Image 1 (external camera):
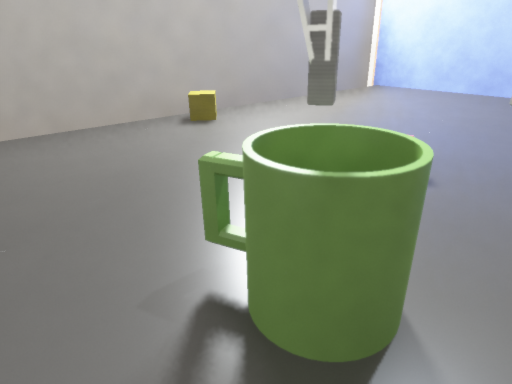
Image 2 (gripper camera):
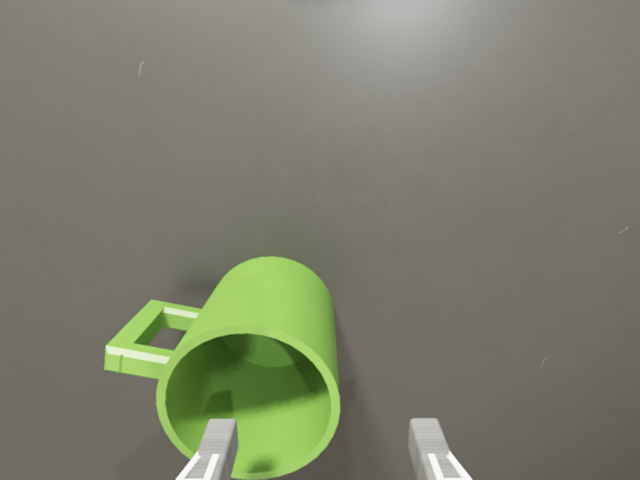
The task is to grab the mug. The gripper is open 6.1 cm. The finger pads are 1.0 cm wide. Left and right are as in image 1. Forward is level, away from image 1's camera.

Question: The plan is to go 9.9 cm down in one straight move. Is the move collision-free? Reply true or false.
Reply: false
